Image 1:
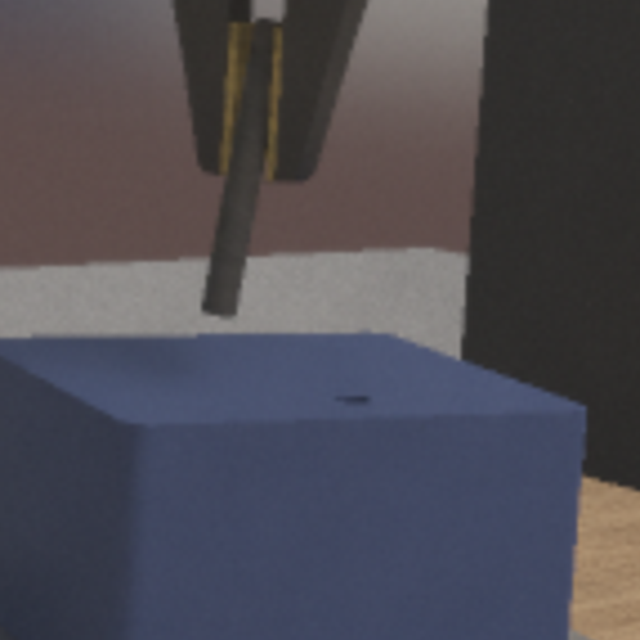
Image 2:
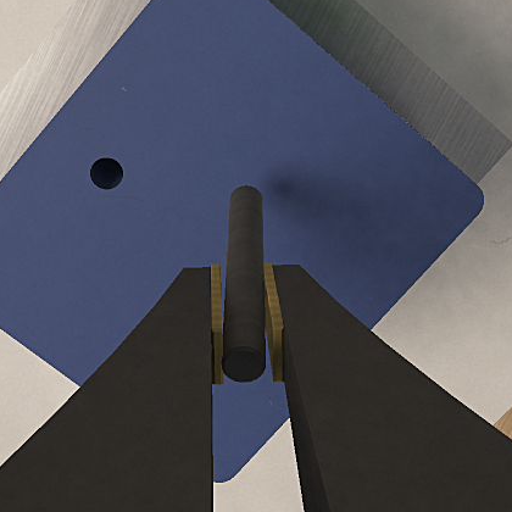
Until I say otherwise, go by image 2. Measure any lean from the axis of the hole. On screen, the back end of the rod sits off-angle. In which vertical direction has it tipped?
Down
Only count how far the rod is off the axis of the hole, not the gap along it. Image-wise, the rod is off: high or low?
Low
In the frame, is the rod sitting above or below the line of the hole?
Below
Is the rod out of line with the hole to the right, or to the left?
right
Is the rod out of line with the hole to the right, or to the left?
right
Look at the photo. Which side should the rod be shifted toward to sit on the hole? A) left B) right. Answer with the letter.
A
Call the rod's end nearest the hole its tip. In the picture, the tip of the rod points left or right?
right
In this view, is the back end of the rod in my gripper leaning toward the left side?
Yes
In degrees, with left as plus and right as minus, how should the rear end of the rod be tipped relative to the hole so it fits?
-3°
